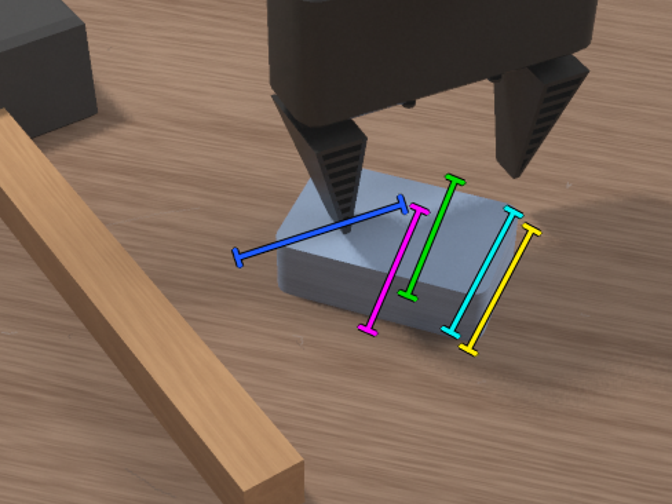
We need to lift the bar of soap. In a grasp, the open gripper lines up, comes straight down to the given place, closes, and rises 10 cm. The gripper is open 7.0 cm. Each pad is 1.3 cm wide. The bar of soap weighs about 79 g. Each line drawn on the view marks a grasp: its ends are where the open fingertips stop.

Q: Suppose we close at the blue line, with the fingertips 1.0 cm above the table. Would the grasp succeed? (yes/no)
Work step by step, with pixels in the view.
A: Open fingertips: (237, 257) and (402, 204)
Way in: a finger hits the bar of soap at (404, 178).
Answer: no
